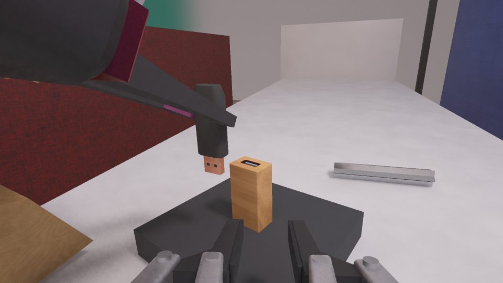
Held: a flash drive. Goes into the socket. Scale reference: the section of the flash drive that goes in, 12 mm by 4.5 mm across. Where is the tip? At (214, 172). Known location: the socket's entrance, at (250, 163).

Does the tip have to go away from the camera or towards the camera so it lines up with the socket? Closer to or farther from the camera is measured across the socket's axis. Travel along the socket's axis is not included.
Away
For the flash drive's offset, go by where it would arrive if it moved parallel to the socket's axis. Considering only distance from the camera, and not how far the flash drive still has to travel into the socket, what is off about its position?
It is too close to the camera
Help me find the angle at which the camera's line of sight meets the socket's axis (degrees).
67°
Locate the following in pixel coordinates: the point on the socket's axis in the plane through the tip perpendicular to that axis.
(250, 161)
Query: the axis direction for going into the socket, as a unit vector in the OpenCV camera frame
[0.03, 0.95, 0.32]
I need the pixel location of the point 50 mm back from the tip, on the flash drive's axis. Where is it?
(208, 90)
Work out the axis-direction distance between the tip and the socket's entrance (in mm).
1 mm
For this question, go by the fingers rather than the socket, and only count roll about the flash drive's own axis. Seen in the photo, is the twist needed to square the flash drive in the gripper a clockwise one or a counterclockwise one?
It's a clockwise twist.
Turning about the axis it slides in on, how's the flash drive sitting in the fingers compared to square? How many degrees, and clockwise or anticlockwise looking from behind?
10 degrees anticlockwise
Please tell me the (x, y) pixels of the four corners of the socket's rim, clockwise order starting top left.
(240, 162), (245, 159), (260, 164), (255, 166)
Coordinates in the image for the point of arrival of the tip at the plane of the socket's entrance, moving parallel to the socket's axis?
(214, 174)
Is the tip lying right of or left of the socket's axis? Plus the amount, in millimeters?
Left, 23 mm
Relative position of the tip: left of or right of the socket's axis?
Left
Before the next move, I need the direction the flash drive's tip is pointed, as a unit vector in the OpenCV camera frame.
[0.03, 0.95, 0.33]
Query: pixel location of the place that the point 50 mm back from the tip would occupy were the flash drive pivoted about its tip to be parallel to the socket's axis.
(208, 90)
